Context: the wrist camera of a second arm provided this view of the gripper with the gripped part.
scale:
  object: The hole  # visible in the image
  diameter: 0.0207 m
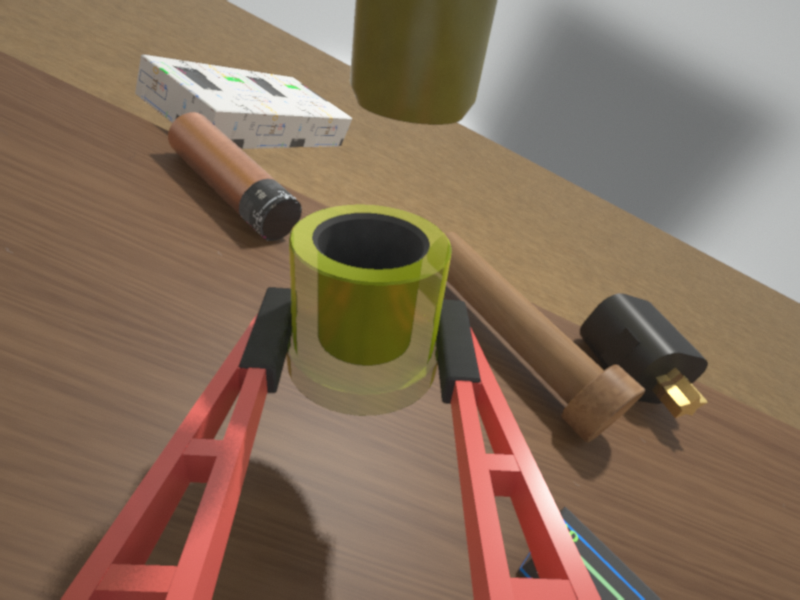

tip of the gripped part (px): (410, 107)
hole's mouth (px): (371, 238)
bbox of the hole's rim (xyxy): [317, 214, 424, 266]
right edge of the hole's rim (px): (424, 243)
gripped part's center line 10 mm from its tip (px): (420, 38)
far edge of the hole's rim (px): (374, 215)
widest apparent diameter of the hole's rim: 108 px
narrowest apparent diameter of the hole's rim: 51 px
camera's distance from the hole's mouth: 9.5 cm
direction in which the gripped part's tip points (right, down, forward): [-0.14, 0.80, 0.58]
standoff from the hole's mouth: 24.9 mm
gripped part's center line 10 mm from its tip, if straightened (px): (417, 38)
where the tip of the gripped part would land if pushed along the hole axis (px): (396, 242)
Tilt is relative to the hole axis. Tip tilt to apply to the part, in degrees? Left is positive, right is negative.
-2°
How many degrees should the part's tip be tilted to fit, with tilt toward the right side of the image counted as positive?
2°
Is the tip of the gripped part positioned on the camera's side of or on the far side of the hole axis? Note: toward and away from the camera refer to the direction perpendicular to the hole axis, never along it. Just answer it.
camera's side
